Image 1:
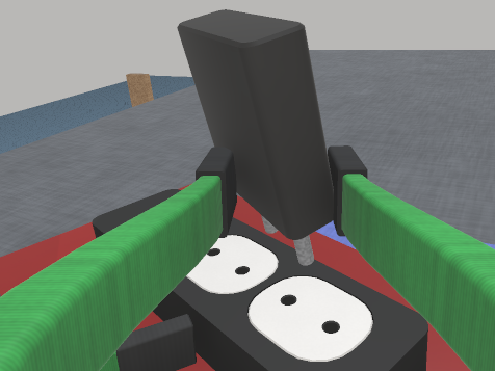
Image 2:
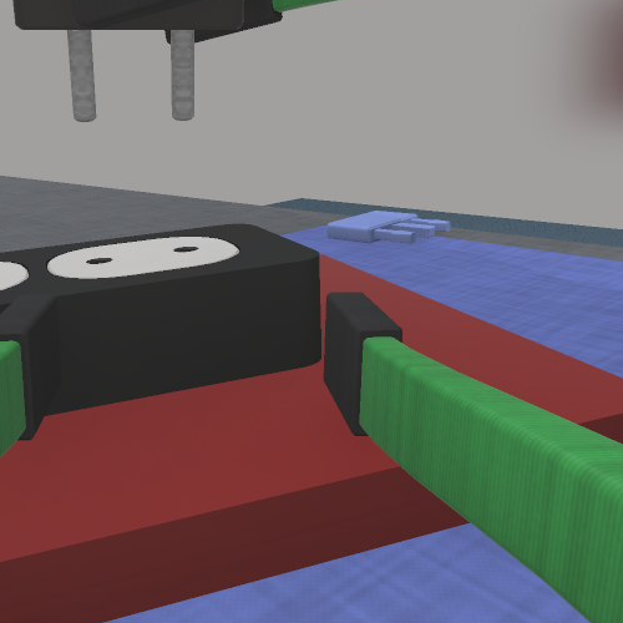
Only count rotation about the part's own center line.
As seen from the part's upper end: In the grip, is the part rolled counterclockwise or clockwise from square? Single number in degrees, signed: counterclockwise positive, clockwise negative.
31.1

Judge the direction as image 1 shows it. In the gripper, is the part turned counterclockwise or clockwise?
Counterclockwise

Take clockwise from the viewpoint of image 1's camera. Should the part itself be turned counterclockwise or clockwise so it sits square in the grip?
Clockwise

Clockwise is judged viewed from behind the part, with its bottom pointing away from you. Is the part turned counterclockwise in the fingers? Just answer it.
Yes
